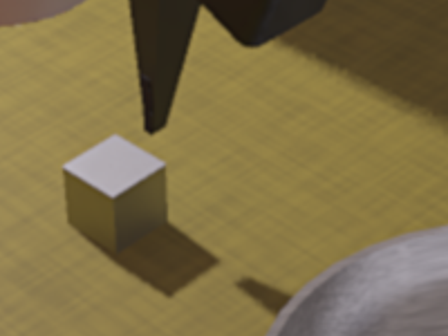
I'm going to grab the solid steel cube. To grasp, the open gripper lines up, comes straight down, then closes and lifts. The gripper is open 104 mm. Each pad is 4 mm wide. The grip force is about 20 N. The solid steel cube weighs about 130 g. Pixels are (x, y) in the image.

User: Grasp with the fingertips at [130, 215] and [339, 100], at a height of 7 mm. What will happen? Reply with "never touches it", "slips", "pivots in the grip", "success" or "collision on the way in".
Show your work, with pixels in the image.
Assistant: Way in: a finger hits the solid steel cube at [123, 172].
Answer: collision on the way in
